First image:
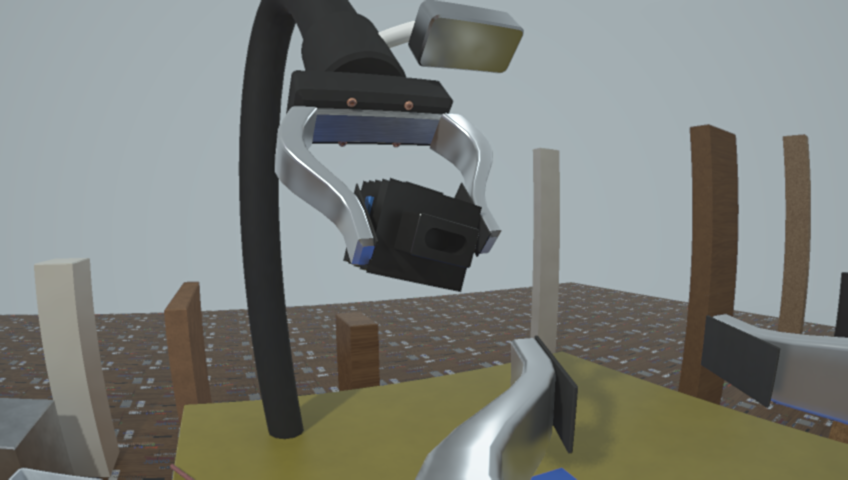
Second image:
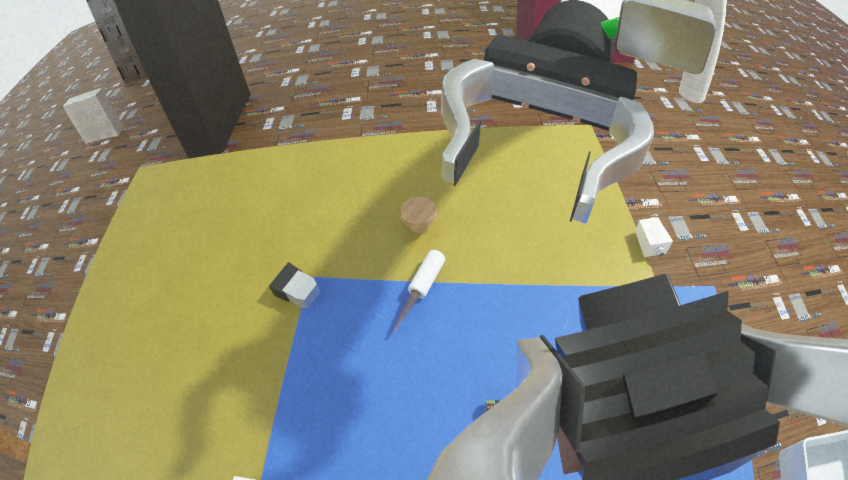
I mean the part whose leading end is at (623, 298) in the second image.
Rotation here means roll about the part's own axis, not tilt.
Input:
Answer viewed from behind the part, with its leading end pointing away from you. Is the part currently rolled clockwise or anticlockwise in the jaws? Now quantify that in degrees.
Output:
Anticlockwise, 17 degrees

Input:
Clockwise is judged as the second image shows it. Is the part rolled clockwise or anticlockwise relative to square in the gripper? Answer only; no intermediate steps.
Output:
Anticlockwise

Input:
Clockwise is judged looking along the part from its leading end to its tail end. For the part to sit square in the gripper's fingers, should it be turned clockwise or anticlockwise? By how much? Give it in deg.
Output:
Anticlockwise, 17 degrees
